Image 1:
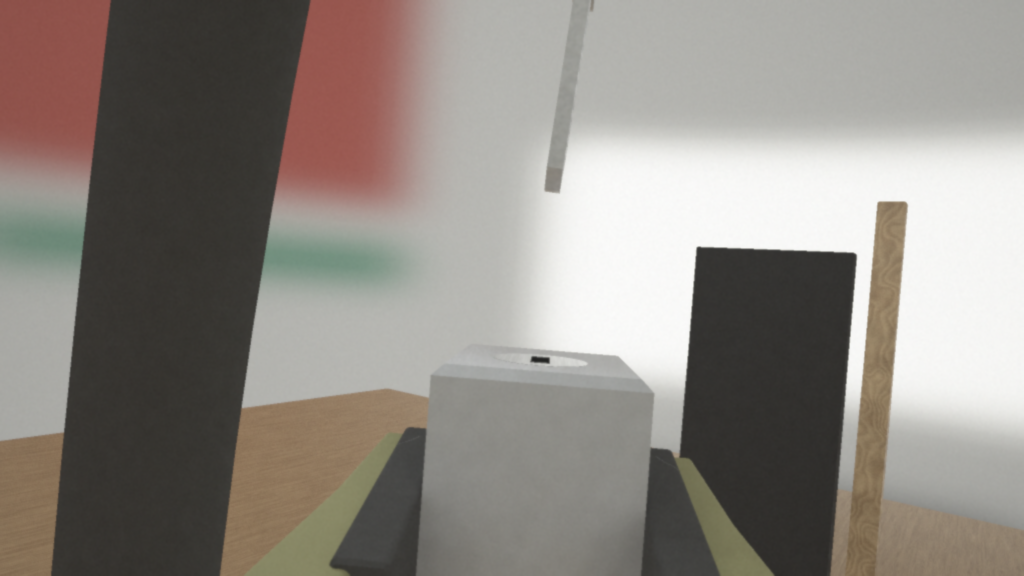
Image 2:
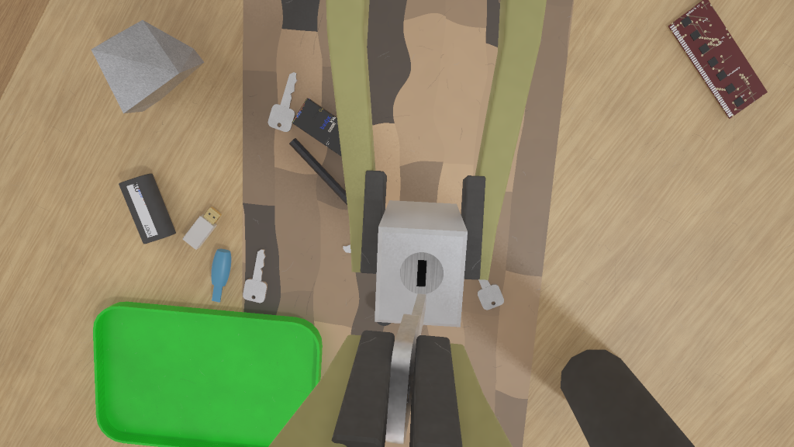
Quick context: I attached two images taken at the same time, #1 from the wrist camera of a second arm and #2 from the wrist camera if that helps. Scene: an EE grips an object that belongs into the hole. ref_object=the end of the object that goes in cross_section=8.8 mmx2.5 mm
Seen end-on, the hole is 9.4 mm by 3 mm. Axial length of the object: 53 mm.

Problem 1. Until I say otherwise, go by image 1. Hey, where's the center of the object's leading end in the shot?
(552, 191)
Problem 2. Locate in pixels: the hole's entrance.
(540, 360)
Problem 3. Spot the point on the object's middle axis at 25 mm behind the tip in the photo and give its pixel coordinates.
(577, 34)
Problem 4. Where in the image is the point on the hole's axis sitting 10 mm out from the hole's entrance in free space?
(545, 296)
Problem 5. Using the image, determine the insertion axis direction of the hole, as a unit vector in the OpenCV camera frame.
[-0.07, 1.00, 0.01]
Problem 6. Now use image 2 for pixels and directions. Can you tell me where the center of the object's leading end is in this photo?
(421, 305)
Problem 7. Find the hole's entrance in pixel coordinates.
(421, 273)
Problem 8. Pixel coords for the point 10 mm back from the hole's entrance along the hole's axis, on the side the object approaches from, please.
(421, 282)
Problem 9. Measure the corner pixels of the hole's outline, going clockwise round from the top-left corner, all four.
(418, 259), (427, 260), (425, 286), (416, 286)
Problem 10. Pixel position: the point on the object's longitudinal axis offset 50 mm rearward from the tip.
(399, 393)
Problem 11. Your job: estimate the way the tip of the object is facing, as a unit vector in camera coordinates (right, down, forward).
[0.13, -0.19, 0.97]
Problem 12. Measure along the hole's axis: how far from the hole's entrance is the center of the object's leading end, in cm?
2.7 cm
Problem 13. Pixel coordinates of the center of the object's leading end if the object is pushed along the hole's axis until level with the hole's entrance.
(421, 277)
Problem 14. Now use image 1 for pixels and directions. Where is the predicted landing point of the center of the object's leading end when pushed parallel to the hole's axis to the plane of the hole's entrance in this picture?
(539, 359)
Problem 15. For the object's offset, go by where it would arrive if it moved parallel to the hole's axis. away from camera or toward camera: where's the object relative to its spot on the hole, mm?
away from camera, 1 mm
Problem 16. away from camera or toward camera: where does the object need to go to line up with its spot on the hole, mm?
toward camera, 1 mm
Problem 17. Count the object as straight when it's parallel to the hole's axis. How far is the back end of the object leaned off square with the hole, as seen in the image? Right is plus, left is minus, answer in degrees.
4.8°
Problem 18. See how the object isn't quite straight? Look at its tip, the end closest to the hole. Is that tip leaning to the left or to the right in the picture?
Left
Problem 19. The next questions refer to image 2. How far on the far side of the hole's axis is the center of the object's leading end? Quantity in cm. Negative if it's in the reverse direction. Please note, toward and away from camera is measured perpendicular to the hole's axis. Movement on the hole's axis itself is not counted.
0.1
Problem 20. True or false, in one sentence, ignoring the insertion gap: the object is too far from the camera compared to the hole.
True, it is too far from the camera.
